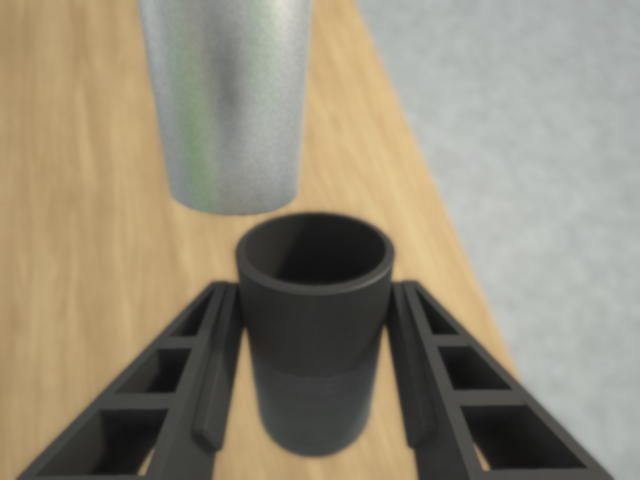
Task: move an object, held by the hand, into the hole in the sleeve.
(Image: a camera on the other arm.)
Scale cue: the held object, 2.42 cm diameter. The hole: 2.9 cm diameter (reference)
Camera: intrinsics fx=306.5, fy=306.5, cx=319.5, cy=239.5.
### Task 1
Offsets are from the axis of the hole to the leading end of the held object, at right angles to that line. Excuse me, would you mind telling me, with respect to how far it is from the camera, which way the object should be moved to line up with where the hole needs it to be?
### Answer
Nearer the camera

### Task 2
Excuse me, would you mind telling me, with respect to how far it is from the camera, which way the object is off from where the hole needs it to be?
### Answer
Too far from the camera

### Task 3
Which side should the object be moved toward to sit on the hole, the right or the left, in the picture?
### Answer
right

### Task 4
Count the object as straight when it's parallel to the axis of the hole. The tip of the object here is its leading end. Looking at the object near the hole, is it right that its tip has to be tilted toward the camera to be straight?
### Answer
Yes

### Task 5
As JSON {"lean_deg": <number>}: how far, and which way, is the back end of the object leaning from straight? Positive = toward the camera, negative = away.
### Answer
{"lean_deg": 2}

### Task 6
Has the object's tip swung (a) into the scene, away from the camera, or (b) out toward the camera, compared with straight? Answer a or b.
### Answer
a

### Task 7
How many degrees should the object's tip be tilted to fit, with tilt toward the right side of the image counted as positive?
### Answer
5°

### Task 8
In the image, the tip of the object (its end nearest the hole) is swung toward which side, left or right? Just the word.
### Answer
left

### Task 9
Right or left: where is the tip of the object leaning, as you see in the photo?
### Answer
left
